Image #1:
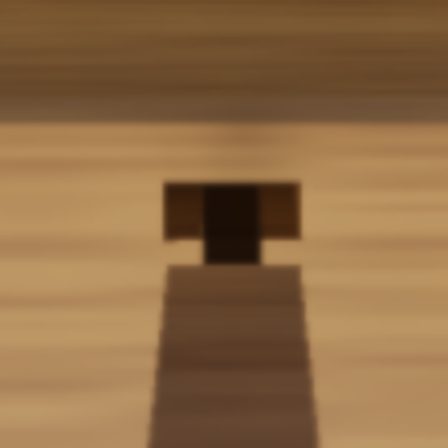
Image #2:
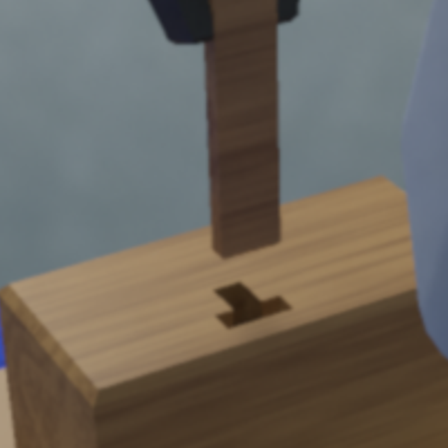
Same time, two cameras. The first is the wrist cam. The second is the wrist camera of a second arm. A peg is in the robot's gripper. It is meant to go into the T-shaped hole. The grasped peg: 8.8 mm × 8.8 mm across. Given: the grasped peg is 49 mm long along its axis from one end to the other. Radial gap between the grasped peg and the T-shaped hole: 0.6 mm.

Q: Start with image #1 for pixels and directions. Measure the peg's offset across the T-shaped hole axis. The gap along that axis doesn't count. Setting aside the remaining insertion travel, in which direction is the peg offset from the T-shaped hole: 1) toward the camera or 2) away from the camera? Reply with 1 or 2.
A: 2

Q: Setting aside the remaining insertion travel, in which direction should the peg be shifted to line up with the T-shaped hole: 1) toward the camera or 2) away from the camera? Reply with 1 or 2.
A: 1

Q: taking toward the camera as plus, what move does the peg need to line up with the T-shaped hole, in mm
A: +1.5 mm
